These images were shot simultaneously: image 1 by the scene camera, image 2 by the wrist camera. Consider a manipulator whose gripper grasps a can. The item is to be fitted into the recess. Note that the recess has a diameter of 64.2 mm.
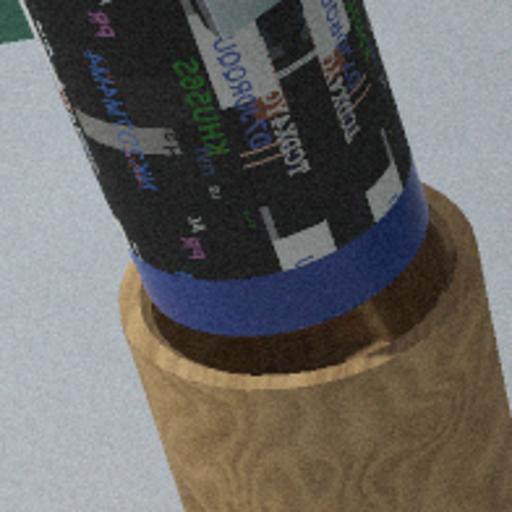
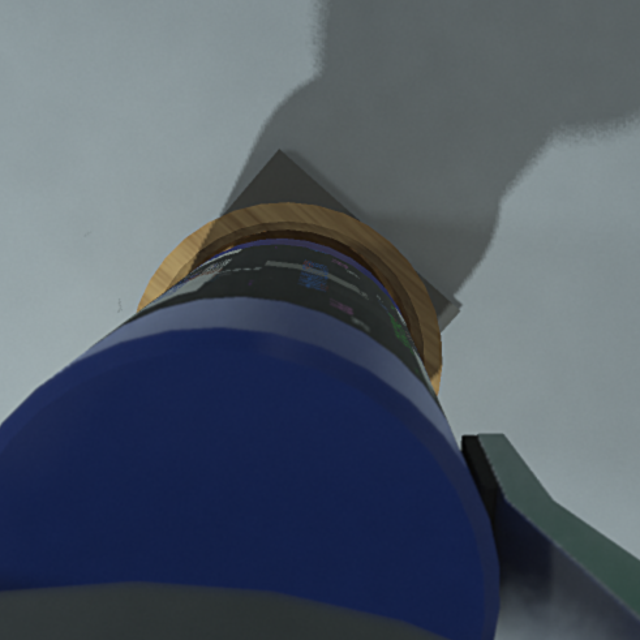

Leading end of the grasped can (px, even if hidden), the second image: x=282, y=368
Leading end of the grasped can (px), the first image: x=288, y=246
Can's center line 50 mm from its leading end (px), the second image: x=265, y=432
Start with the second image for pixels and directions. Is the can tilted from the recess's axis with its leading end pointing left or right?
Right
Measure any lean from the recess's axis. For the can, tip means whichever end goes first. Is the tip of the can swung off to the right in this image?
Yes.
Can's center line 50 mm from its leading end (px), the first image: x=216, y=54
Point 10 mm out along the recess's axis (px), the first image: x=289, y=235
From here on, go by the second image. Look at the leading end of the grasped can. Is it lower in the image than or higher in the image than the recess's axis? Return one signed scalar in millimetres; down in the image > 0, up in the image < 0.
0.6
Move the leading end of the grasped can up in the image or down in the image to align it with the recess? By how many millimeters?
Up, 0.6 mm
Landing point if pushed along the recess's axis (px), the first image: x=295, y=271
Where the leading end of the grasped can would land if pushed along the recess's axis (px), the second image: x=283, y=363
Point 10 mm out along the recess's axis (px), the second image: x=285, y=367
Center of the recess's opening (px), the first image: x=299, y=272
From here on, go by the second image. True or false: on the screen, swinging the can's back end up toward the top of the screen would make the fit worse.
False
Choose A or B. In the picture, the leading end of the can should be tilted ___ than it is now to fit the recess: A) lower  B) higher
A
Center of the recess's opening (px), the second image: x=285, y=361
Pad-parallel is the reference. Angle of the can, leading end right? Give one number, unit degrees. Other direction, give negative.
2.1
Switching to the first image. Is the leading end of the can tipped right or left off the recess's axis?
Right
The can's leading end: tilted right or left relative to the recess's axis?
Right
